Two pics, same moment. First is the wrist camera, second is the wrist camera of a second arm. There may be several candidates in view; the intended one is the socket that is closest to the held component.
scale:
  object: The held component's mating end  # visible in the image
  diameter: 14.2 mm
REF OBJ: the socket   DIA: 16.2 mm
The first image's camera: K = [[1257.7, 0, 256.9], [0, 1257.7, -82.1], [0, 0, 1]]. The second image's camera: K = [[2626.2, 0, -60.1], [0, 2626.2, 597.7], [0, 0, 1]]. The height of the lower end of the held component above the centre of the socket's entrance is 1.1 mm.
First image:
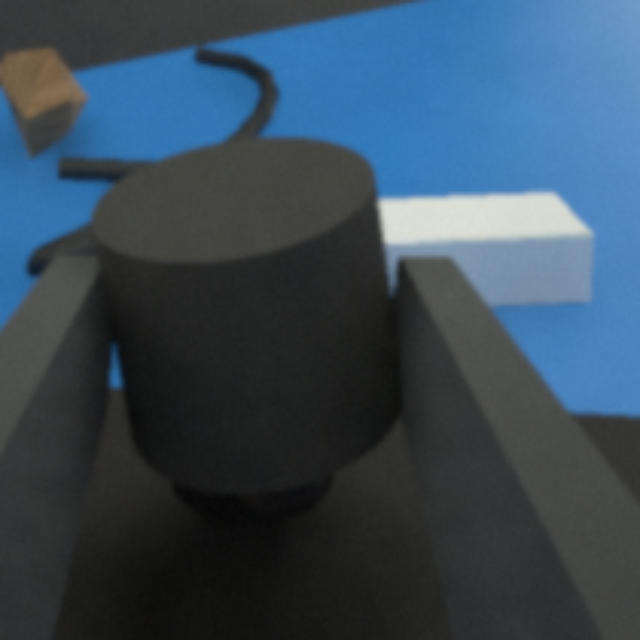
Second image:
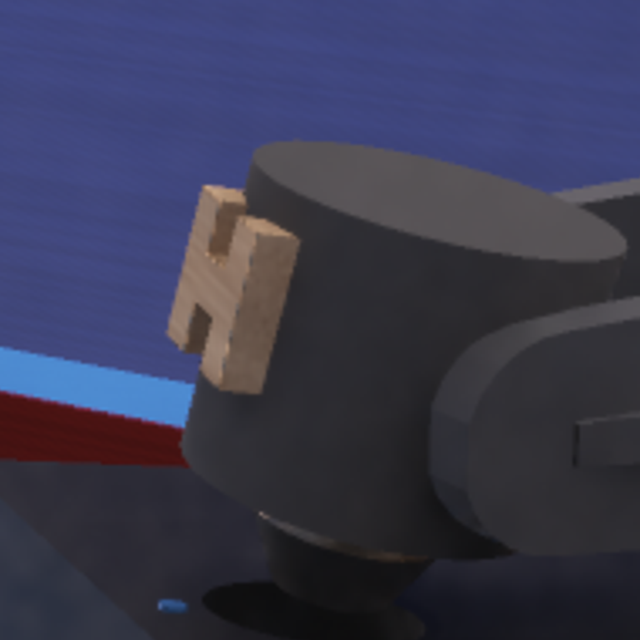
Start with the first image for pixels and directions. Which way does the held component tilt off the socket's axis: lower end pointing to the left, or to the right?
right
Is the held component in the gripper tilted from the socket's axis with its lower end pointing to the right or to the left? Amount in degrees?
right, 9°
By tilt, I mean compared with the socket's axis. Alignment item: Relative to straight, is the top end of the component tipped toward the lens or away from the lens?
The top end is tipped 3° toward the lens.
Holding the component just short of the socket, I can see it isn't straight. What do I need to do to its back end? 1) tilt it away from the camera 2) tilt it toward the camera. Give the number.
1
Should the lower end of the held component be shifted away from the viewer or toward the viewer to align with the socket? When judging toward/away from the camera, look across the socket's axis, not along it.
away
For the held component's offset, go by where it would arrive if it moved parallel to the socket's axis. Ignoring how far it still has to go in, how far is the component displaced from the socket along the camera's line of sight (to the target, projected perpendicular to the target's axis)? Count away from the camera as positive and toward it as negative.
-2.7 mm
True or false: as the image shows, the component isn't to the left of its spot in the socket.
True
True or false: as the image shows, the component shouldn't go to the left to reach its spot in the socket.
False
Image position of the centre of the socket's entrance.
[251, 473]
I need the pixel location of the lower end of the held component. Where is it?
[279, 478]
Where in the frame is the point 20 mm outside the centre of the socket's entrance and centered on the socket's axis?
[251, 281]
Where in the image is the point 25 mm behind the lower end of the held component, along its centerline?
[240, 241]
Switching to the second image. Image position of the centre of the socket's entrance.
[313, 612]
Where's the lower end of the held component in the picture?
[329, 587]
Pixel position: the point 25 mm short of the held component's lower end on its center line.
[420, 264]
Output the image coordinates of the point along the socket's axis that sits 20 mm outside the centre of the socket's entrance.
[352, 340]
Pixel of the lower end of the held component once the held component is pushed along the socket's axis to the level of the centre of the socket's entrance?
[327, 601]
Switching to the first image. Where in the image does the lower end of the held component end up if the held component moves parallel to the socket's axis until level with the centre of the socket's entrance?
[279, 489]
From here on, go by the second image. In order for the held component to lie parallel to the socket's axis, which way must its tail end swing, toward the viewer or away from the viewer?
away
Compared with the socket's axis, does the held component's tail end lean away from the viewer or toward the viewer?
toward
